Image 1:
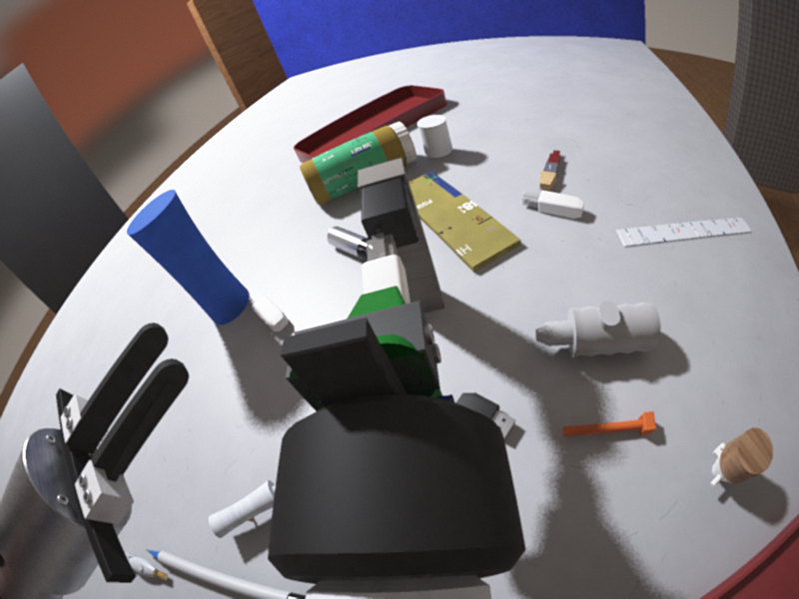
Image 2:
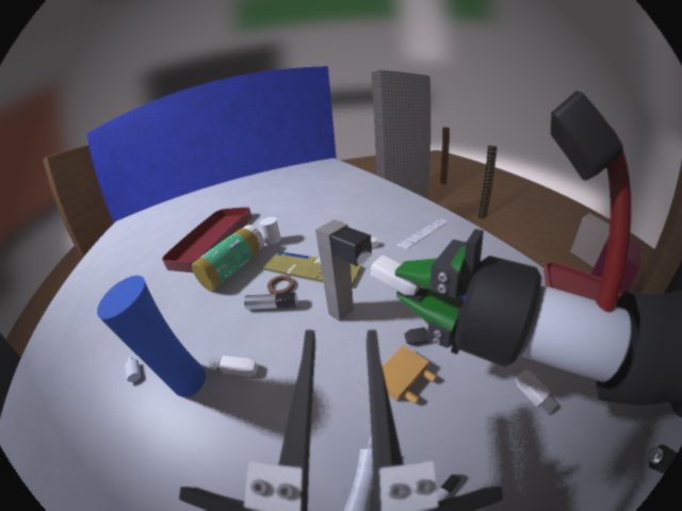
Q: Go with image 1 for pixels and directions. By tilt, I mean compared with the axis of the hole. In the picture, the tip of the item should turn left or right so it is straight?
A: right
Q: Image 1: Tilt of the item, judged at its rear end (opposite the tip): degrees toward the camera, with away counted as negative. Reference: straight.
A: -6°
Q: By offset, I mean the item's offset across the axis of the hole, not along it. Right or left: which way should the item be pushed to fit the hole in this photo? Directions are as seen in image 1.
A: It should be pushed to the right.
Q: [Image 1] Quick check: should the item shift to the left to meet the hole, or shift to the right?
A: It should shift to the right.
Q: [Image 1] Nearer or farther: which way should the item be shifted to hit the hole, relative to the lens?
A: Nearer
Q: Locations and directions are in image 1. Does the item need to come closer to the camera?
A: Yes.
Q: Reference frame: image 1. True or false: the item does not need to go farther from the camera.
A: True
